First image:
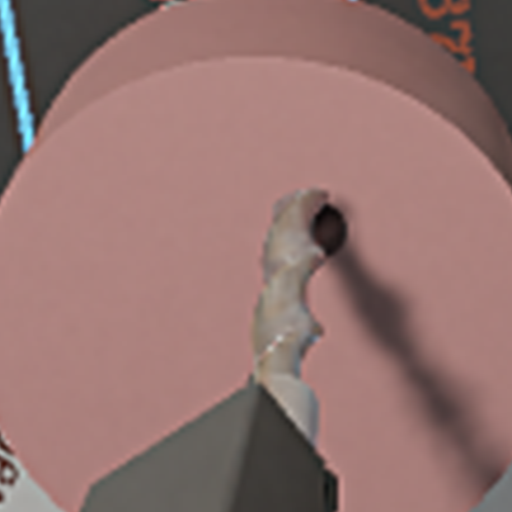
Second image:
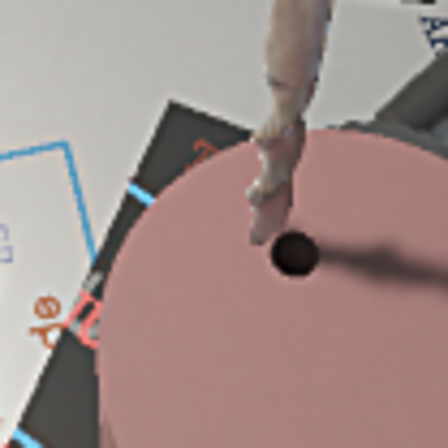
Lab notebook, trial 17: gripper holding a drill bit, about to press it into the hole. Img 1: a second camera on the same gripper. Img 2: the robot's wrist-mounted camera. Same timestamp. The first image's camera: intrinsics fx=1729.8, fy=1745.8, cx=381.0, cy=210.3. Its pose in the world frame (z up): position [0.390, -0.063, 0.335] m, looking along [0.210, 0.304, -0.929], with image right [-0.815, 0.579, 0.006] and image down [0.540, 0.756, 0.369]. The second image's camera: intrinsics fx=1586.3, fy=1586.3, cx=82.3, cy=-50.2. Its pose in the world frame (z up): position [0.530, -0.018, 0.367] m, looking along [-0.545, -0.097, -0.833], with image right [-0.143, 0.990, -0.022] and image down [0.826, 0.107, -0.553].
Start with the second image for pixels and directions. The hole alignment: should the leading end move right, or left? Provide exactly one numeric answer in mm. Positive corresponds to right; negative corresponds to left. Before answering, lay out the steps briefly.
Leading end at (263, 225), hole at (294, 254)
Gap along the axis ≈ 4.5 mm
Pushed straight in, it lands at (260, 238)
Its miss has a component of 36.3 px left
Scale that way ≈ 7.08 px/mm
Offset = 36.3 / 7.08 = 5.1 mm
Answer: +5.1
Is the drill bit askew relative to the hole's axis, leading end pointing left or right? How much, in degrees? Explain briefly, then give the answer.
Leading end at (263, 225)
50 mm back along its center line: (294, 48)
If it were straight, that would be at (294, 48)
The difference has a component of 0.0 px right
At about 8.8 px/mm, that's 0.0 / 8.8 = 0.0 mm
Its rear end leans asin(0.0 / 50) = 0° that way
Answer: 0°
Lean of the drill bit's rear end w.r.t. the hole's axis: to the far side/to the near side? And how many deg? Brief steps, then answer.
If it were straight, the drill bit would be seen about 24° from end-on
It's seen about 24° from end-on
Its rear end leans 24 - 24 = 0°
Answer: 0°
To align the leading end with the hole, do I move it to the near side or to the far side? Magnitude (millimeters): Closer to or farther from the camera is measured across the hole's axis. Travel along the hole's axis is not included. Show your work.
The second image: leading end at (263, 225), hole at (294, 254)
The first image: leading end at (300, 203), hole at (315, 230)
Let g be the gap along the axis, d the offset away from the second image's camera, and s the offset to the right in the second image
s ≈ -5.1 mm
In the second image it looks 2.8 mm out along the axis: 0.4 g + 0.92 d + 0.03 s = 2.8
In the first image it looks -2.8 mm out along the axis: 0.38 g - 0.52 d + 0.77 s = -2.8
Solving: g = 4.6 mm, d = 1.2 mm
Answer: 1.2 mm to the near side
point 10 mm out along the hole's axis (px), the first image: (313, 266)
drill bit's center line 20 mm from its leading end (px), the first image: (292, 277)
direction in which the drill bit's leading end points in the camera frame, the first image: [-0.01, -0.37, 0.93]
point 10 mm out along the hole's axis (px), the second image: (301, 225)
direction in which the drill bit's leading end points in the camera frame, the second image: [0.02, 0.55, 0.83]
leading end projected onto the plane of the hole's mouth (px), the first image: (302, 188)
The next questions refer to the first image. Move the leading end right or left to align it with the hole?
right
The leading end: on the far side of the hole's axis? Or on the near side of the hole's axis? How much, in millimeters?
4.9 mm to the near side
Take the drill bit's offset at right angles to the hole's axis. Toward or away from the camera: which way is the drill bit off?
Toward the camera
